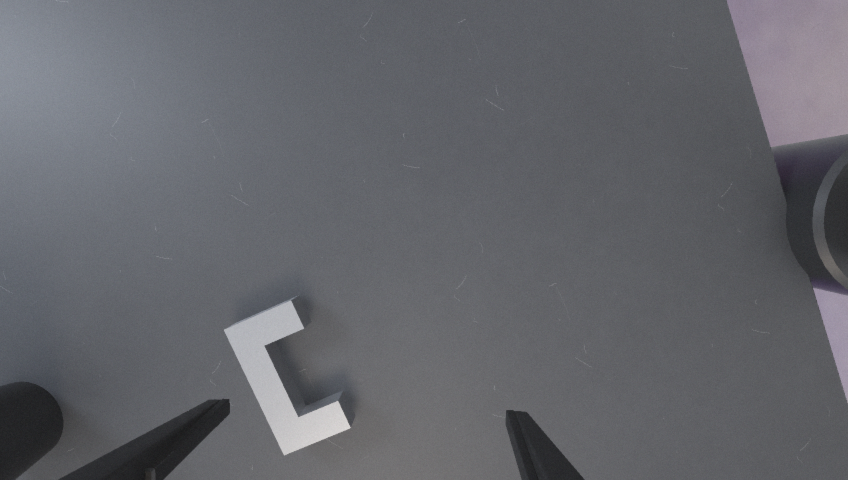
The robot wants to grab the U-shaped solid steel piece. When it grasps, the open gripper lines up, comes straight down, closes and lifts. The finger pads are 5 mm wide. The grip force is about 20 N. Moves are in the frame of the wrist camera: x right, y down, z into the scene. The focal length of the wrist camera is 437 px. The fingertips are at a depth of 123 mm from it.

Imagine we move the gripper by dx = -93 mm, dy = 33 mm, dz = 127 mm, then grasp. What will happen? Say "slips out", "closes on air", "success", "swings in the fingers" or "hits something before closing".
success
